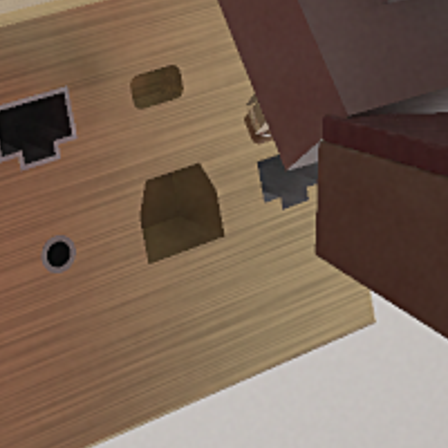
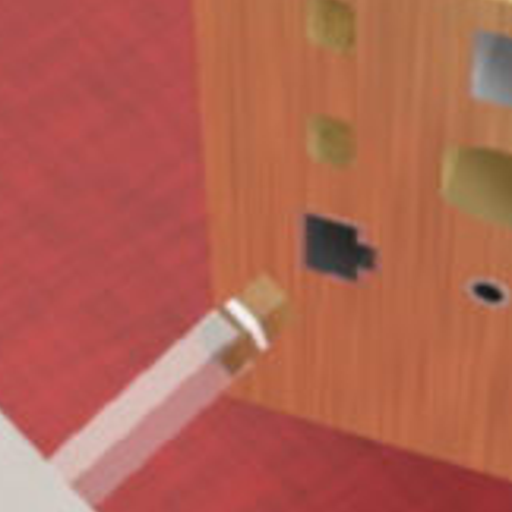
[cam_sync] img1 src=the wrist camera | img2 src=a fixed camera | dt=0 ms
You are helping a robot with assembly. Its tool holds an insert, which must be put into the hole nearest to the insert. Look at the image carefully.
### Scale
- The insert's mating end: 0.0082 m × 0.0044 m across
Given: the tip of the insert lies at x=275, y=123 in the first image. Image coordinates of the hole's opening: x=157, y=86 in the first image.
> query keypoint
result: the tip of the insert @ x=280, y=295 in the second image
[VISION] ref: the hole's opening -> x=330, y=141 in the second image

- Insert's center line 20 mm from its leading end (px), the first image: x=315, y=79
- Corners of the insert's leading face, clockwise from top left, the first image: x=243, y=116, x=295, y=101, x=307, y=129, x=254, y=145
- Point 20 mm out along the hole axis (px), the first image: x=231, y=104
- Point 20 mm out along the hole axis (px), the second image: x=272, y=272
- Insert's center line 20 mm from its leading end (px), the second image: x=149, y=413
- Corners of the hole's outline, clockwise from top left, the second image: x=308, y=111, x=352, y=123, x=352, y=171, x=308, y=158
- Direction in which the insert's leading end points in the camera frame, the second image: [0.73, -0.67, 0.10]
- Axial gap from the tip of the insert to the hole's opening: 24.8 mm
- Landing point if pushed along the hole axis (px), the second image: x=353, y=130
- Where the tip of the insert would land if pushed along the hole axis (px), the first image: x=177, y=98
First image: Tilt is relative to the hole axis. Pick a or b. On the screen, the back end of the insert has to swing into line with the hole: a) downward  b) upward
a
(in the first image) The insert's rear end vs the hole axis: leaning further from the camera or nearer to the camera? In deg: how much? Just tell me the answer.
Nearer, 27.8°
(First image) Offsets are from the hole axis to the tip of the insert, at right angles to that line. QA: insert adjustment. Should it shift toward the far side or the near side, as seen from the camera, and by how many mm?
Near side, 4.2 mm
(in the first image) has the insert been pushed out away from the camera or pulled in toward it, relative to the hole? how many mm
pushed out away from the camera, 4.2 mm
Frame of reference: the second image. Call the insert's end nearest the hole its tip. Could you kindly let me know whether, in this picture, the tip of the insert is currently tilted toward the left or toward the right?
The tip is tilted toward the right.
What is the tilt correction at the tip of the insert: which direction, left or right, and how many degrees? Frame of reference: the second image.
Left, 23.6°
